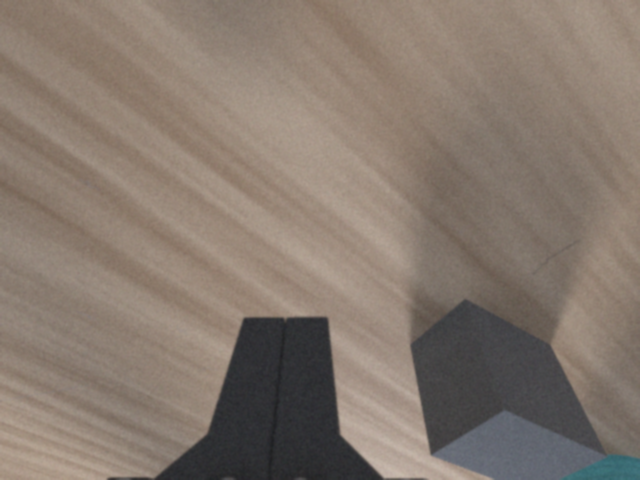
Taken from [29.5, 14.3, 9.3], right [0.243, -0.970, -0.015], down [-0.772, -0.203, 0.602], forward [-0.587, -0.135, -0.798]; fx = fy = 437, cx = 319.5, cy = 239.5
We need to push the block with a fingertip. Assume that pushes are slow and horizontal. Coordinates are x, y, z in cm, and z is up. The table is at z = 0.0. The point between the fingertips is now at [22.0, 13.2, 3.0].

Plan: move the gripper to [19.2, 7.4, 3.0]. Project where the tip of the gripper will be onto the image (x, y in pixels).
[477, 441]

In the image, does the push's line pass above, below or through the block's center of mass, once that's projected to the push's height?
Below it

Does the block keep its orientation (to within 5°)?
No.
